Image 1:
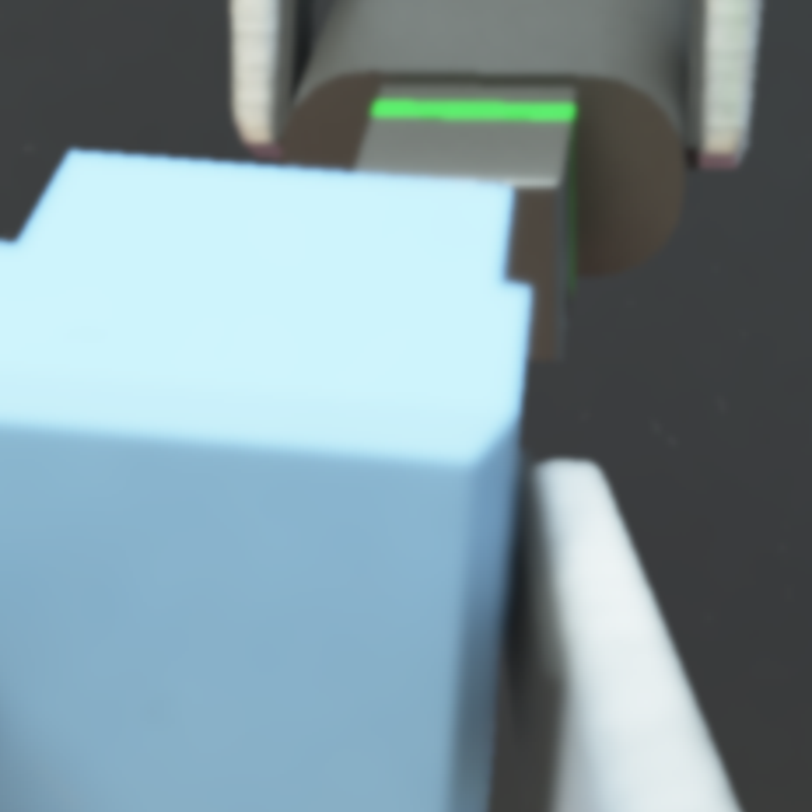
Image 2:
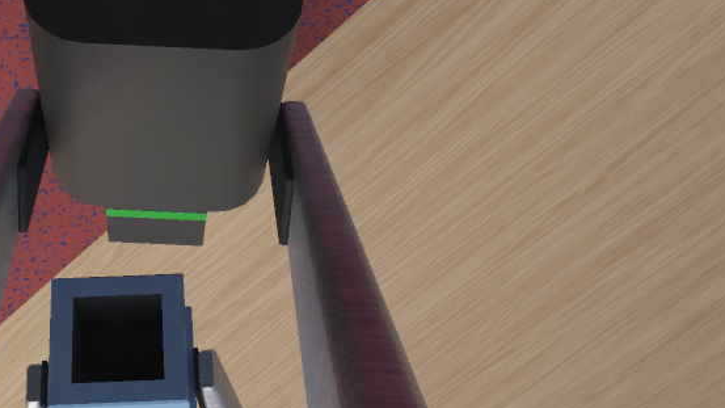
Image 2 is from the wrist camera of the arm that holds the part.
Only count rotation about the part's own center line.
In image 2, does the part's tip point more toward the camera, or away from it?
Away
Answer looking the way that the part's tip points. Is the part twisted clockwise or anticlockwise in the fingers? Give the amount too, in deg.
0°
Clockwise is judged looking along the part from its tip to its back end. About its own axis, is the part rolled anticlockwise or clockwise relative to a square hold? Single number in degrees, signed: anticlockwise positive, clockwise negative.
0
